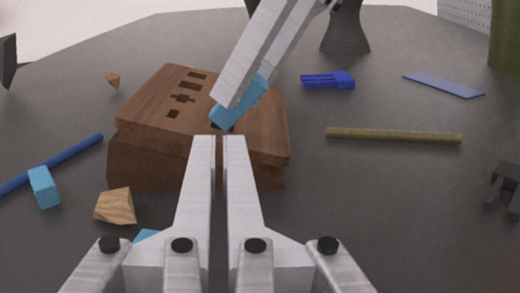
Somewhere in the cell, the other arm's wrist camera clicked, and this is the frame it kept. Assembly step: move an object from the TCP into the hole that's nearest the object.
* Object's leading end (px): (218, 120)
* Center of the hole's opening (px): (222, 125)
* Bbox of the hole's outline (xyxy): [209, 118, 235, 132]
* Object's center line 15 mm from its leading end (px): (239, 98)
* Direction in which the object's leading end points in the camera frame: [-0.63, 0.64, 0.44]
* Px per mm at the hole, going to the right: 2.0
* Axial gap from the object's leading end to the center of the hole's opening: 4.7 mm
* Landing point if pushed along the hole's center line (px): (216, 129)

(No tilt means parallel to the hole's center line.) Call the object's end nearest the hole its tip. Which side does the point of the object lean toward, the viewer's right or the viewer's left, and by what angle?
The viewer's left, 28°

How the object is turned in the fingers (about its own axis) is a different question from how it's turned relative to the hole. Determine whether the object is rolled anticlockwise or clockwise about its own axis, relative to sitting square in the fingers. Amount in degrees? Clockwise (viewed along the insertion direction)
29 degrees anticlockwise

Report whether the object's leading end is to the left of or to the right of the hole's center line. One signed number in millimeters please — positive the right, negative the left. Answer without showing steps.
-2.4

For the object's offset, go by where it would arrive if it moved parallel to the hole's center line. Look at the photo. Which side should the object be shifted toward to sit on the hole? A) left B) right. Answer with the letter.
B

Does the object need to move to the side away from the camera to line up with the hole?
Yes

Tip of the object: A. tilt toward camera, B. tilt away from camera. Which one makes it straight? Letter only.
A

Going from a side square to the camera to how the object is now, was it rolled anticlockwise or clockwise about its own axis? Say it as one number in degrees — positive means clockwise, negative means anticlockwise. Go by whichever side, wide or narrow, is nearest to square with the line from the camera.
-8
